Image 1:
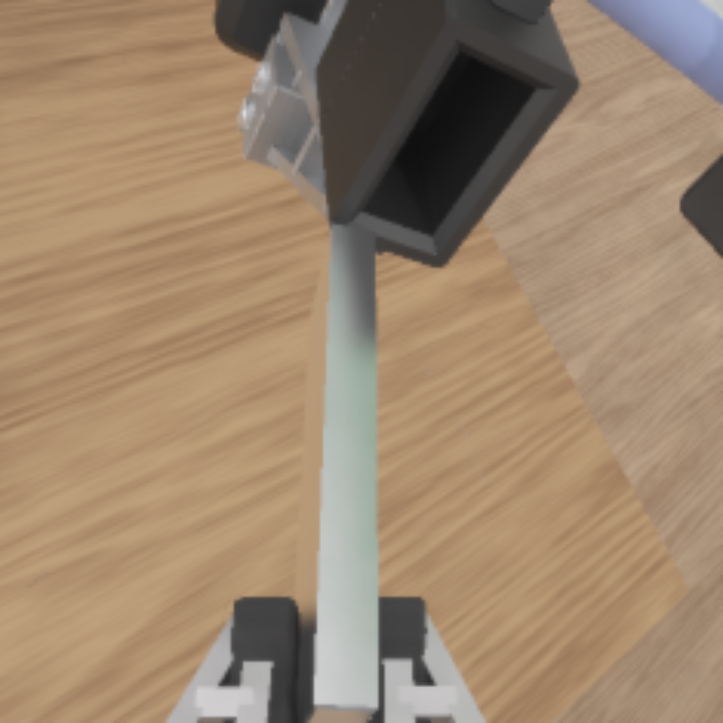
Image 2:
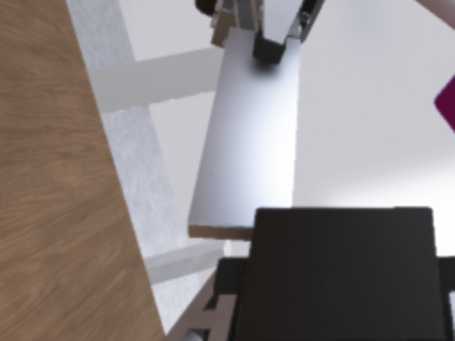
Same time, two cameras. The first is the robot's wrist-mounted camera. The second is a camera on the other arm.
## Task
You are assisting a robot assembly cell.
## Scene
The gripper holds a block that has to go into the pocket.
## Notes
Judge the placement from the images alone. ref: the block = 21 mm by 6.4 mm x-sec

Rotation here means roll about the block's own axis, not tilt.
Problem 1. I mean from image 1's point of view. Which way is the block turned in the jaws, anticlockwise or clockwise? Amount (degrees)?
clockwise, 12 degrees

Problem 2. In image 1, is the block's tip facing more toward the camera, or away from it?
away

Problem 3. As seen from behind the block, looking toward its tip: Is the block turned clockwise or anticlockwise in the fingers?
clockwise
